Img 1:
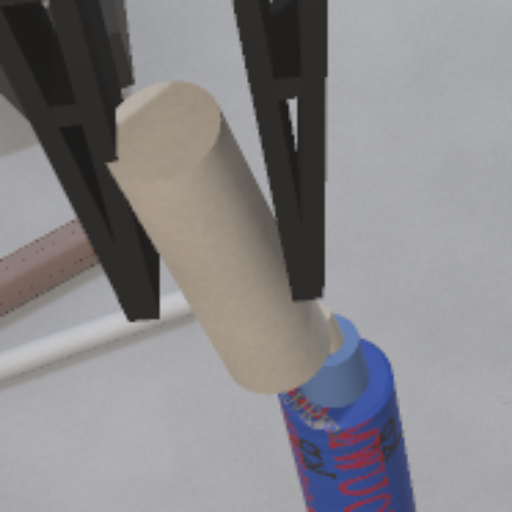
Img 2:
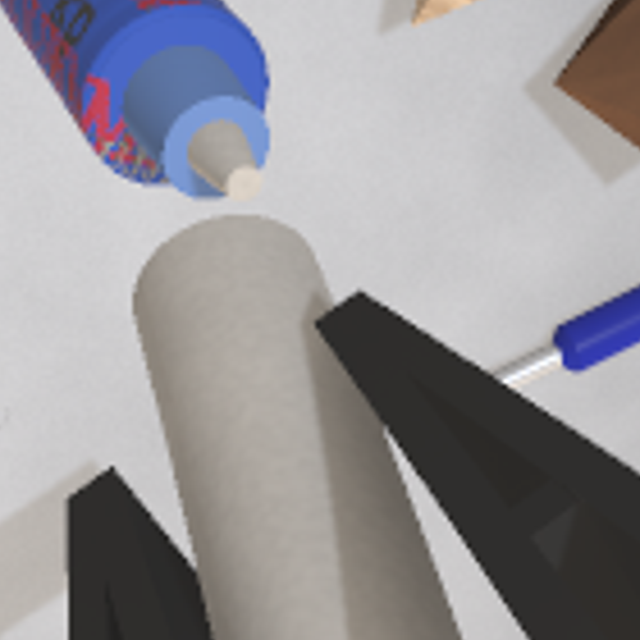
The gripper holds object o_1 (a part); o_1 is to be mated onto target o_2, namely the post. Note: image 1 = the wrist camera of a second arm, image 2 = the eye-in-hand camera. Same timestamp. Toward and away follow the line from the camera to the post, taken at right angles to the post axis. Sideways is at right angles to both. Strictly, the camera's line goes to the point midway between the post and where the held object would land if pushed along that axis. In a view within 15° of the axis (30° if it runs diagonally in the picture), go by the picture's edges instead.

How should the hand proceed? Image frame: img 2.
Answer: Tilt the part's back end 10 degrees to the right, pivoting on its leading end. Move the part 5 mm to the right and 5 mm nearer to the camera. Then push it straight on.
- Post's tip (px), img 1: [320, 313]
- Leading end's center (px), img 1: [279, 348]
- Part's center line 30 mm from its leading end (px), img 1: [187, 181]
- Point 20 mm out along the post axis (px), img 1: [296, 197]
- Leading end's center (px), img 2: [226, 291]
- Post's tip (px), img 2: [244, 184]
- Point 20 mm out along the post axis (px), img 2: [370, 353]
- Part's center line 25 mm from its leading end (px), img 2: [315, 572]
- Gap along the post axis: 1 mm
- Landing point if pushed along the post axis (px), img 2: [220, 282]
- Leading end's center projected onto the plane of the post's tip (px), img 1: [280, 354]
